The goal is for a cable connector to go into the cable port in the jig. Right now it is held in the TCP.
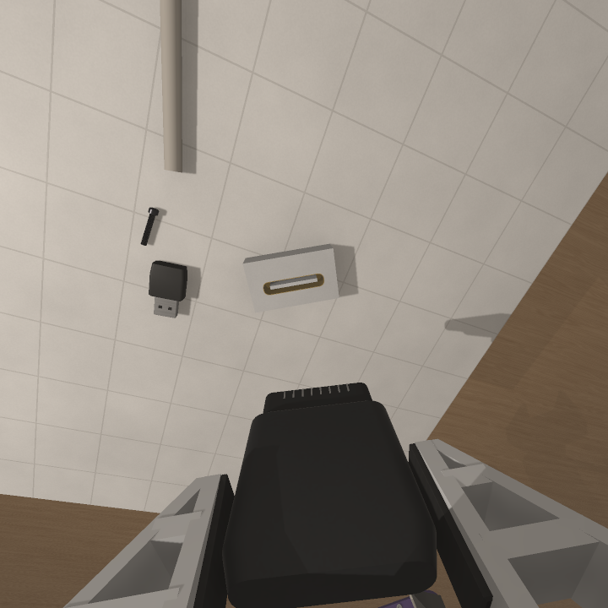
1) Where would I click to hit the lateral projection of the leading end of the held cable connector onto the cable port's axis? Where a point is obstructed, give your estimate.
[303, 366]
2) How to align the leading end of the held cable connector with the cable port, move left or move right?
Left
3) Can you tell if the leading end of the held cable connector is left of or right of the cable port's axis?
Right
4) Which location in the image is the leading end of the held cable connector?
[316, 395]
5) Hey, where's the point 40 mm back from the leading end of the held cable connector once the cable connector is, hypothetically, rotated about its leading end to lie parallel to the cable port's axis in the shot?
[340, 538]
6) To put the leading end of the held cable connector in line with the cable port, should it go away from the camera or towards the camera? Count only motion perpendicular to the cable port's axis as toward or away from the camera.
Towards
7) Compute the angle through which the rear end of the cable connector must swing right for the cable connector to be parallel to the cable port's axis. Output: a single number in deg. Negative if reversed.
3
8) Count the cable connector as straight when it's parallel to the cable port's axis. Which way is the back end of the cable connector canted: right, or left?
It's canted left.
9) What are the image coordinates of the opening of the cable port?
[293, 284]
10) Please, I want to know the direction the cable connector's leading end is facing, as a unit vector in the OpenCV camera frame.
[-0.03, -0.31, 0.95]
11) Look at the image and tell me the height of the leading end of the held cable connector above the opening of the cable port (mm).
76.1 mm
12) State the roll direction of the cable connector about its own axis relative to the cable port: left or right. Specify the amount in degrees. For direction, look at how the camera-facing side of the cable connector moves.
Right, 2 deg
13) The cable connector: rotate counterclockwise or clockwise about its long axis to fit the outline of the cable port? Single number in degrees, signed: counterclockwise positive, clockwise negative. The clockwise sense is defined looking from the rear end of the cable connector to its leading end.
2
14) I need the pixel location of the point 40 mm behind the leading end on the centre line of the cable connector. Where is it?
[327, 528]
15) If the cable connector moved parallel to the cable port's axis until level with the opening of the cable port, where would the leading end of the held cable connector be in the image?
[301, 303]
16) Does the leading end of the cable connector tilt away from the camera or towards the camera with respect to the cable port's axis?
Away
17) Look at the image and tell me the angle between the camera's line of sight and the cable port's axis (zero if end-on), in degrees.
19 deg
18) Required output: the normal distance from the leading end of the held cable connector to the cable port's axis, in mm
12.7 mm
